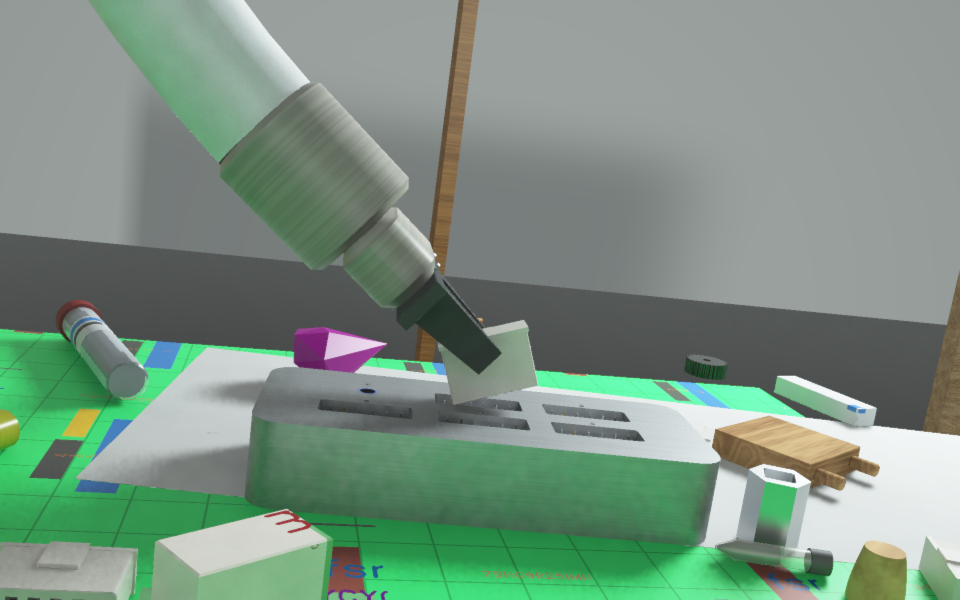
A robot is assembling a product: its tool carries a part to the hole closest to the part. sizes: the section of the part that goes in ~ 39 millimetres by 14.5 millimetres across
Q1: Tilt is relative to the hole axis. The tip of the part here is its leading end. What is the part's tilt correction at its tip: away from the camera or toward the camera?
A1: The tip needs 2° toward the camera.
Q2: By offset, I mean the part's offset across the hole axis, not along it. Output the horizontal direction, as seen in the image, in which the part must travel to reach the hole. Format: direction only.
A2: left
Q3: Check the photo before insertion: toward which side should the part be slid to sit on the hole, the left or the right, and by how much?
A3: The left, 7 mm
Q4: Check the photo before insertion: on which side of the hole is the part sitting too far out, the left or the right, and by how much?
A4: The right, 7 mm
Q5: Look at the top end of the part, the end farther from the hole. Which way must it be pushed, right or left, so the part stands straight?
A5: Right
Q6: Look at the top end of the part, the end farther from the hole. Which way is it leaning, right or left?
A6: Left
